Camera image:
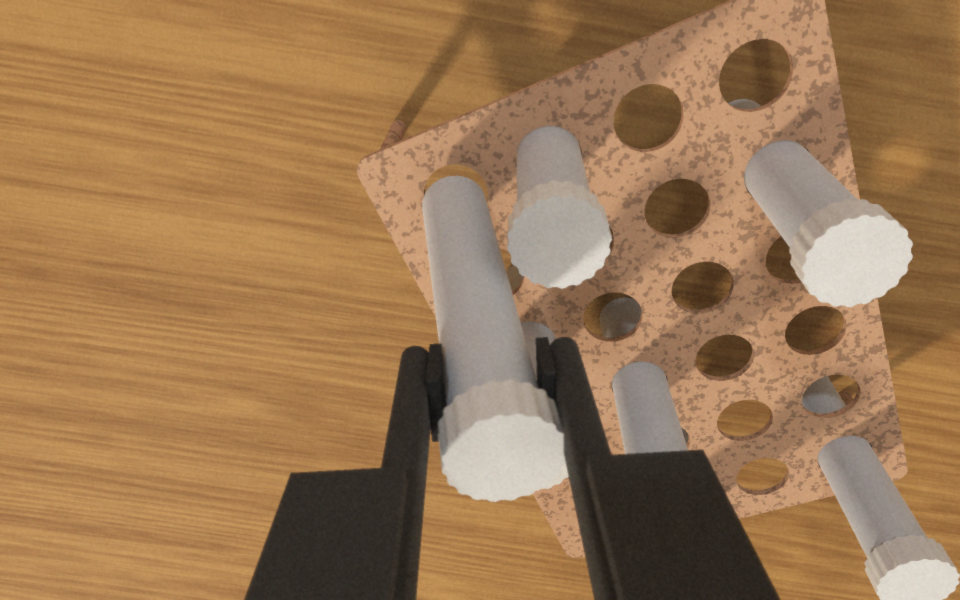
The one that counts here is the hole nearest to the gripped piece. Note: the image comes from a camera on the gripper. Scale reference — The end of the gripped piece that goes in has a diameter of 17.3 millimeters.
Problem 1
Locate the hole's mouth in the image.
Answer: x=455, y=195
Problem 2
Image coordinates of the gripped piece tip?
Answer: x=453, y=203
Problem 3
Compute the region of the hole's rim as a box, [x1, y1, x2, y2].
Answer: [424, 164, 487, 224]
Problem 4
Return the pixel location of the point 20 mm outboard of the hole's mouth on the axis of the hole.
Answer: x=450, y=226
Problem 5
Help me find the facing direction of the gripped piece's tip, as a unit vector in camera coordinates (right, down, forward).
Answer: [-0.12, -0.58, 0.80]
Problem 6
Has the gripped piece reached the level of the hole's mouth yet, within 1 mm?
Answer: no
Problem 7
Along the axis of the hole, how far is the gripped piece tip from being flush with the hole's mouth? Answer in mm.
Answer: 5.6 mm
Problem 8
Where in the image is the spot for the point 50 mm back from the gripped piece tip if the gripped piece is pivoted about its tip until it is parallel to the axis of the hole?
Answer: x=436, y=299
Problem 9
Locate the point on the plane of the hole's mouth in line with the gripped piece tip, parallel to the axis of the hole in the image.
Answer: x=455, y=194
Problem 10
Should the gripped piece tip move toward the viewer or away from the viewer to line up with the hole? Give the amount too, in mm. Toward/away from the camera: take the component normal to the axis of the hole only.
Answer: 0.0 mm
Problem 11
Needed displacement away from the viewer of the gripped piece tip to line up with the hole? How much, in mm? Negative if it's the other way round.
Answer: 0.0
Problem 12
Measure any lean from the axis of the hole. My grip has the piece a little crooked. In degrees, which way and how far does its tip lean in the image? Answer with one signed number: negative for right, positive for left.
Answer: 10°
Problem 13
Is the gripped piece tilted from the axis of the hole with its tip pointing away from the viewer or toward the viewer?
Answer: toward
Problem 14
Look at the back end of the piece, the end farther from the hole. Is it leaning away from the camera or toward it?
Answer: Away
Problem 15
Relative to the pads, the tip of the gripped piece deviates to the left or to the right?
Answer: left
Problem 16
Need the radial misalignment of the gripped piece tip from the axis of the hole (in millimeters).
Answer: 0.2 mm
